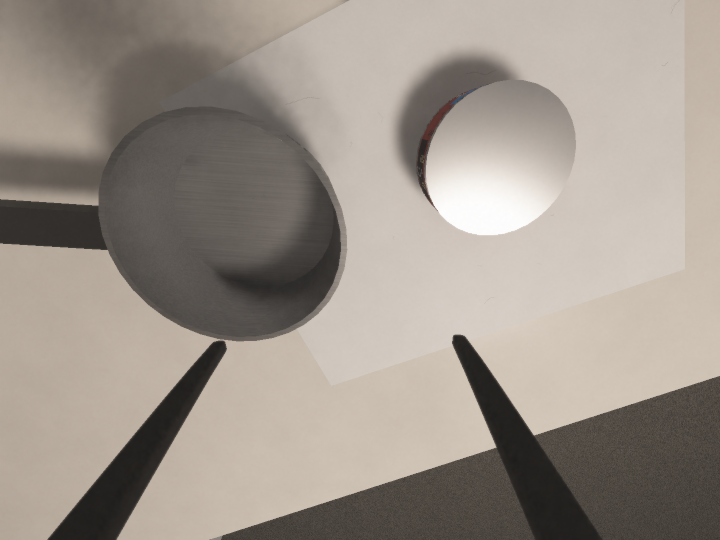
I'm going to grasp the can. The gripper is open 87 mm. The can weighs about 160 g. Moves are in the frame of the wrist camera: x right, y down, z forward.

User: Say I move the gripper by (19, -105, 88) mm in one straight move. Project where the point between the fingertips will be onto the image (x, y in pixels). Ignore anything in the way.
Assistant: (376, 153)

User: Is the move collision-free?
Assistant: No

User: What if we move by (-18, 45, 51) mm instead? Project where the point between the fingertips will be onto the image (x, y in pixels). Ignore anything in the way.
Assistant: (312, 404)

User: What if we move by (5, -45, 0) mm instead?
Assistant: (352, 225)

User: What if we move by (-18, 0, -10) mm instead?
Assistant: (286, 349)

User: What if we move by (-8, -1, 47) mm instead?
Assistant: (328, 320)

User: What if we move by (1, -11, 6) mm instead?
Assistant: (343, 311)

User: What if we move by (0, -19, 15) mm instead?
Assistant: (341, 290)

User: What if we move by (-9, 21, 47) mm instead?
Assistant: (326, 362)

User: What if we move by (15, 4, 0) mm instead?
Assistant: (377, 353)
